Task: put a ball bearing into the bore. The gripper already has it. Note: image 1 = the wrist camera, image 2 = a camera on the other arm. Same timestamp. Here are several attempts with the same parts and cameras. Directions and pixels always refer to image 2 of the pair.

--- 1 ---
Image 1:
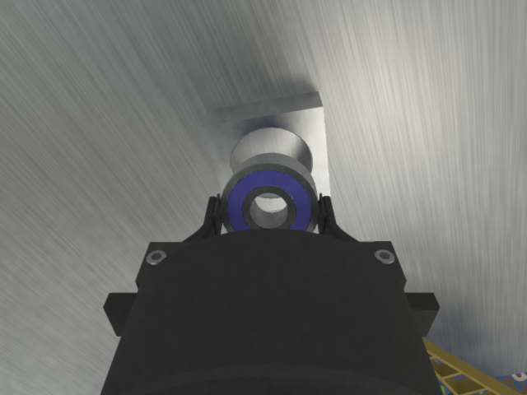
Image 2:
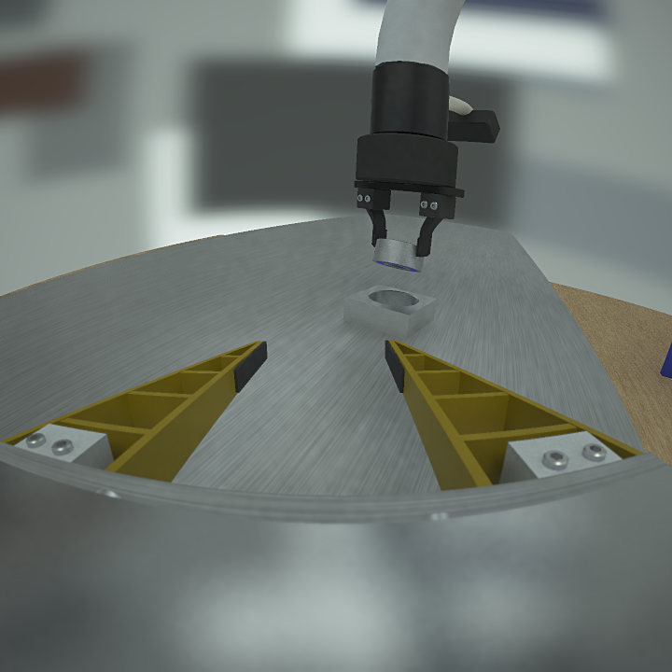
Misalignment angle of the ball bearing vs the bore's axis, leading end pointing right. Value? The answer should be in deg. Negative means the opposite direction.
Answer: -7
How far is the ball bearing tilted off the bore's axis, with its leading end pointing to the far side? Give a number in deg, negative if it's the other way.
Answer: -17
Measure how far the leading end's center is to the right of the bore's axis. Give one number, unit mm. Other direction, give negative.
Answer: 0.0
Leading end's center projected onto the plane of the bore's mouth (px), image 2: [393, 297]

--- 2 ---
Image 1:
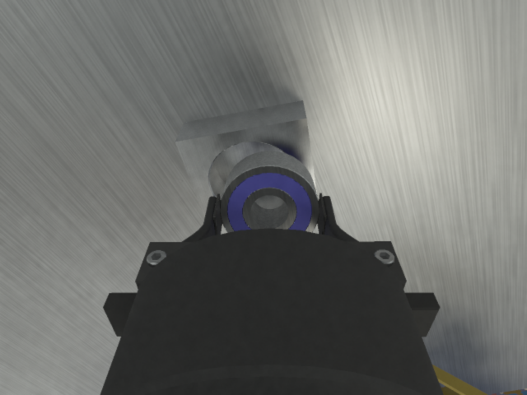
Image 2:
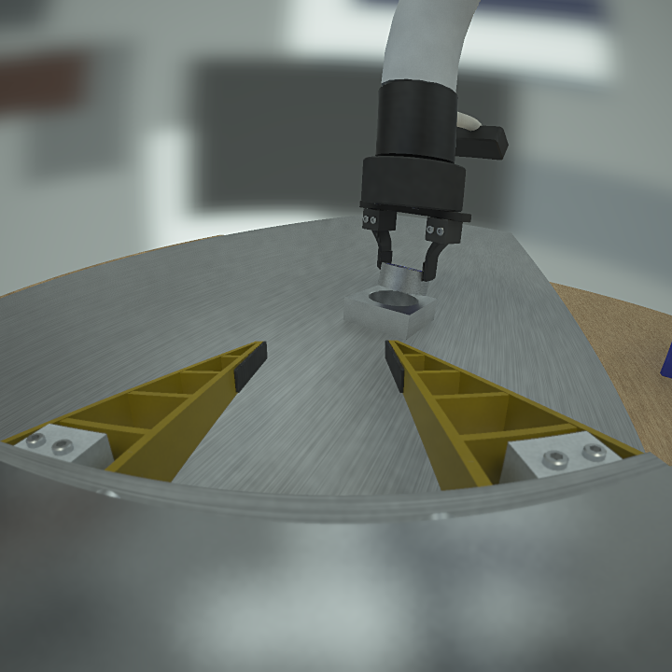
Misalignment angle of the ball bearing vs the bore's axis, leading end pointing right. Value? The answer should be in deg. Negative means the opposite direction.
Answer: -6
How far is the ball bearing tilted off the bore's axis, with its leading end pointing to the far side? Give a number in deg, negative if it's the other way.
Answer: -10
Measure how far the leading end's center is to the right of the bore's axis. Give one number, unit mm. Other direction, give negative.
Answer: 6.0
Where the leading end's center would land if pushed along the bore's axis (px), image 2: [400, 300]

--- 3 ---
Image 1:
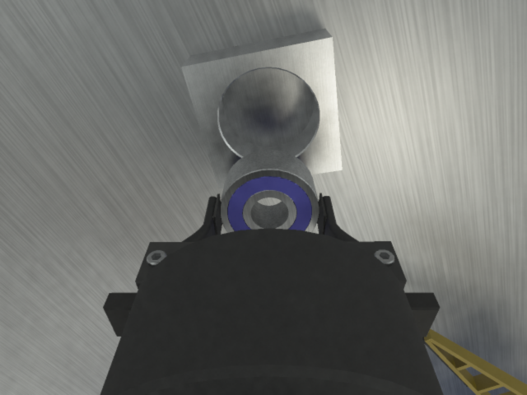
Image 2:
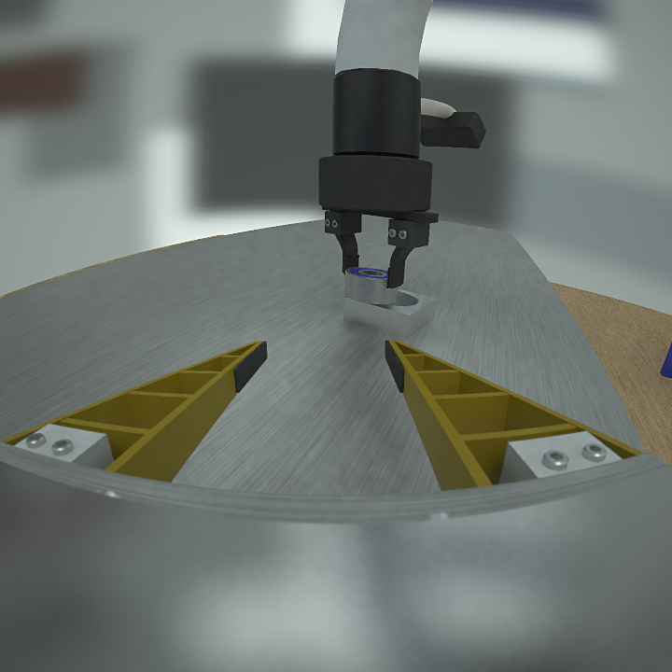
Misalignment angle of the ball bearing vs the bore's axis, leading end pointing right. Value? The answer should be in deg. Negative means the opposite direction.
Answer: -2
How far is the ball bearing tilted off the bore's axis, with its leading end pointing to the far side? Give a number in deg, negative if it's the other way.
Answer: -2
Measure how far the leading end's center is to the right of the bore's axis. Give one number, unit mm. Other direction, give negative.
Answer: -18.6
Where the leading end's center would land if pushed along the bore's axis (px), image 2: [369, 304]
